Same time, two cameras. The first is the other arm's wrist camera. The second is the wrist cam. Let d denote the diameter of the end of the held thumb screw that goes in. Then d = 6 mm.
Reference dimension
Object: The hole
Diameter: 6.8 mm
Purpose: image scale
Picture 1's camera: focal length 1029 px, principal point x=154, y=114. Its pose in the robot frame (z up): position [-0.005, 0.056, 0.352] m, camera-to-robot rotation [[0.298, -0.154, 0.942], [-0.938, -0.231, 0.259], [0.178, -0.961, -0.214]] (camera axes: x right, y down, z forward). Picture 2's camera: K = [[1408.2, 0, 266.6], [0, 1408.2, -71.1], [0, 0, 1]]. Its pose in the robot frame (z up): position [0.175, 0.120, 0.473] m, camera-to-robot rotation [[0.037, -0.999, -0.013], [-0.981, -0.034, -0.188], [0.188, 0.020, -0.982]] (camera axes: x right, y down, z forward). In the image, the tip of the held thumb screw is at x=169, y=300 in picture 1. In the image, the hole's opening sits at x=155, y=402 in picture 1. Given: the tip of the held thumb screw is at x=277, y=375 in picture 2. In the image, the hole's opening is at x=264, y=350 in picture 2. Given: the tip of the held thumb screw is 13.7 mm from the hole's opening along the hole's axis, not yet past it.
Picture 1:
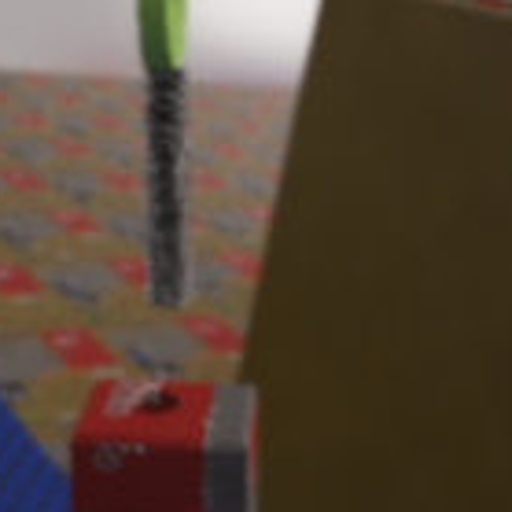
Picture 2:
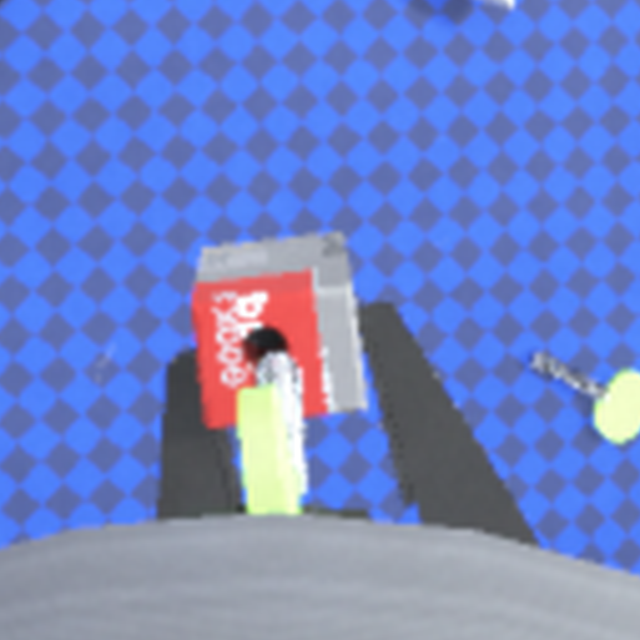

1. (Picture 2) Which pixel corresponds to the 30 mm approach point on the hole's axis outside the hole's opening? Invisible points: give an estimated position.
x=262, y=438
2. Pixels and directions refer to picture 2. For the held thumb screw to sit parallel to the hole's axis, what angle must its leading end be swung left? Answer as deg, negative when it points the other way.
0.0
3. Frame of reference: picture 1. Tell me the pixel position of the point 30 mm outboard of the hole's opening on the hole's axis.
x=151, y=179
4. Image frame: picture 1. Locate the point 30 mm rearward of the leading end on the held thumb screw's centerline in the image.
x=165, y=71
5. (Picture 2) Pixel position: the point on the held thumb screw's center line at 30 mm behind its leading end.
x=277, y=478
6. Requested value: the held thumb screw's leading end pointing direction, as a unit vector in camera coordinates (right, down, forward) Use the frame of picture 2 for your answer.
[0.01, -0.04, 1.00]
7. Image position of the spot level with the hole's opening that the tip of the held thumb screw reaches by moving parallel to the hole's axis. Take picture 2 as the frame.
x=277, y=339
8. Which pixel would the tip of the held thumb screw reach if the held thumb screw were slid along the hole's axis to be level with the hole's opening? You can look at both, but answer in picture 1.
x=170, y=398
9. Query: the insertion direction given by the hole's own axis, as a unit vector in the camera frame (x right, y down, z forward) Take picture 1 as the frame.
[0.02, 0.98, 0.18]
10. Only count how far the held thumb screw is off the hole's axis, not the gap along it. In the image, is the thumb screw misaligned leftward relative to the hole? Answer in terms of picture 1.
No
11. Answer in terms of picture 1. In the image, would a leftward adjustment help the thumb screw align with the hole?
Yes
